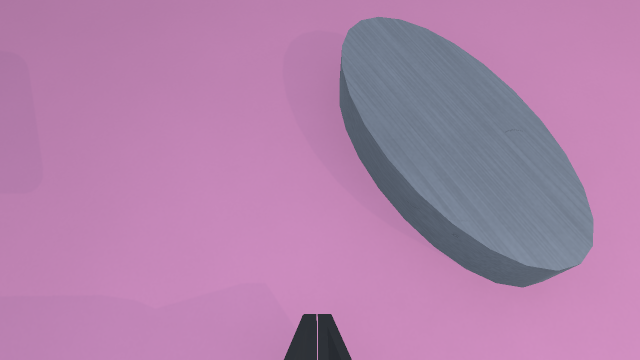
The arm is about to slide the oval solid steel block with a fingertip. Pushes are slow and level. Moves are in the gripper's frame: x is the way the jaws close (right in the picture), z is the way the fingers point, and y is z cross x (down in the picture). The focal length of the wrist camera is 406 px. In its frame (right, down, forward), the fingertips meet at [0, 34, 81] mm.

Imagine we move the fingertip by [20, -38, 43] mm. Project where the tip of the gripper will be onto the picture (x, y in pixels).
[392, 113]

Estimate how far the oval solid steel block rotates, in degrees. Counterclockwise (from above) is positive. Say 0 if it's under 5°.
-25
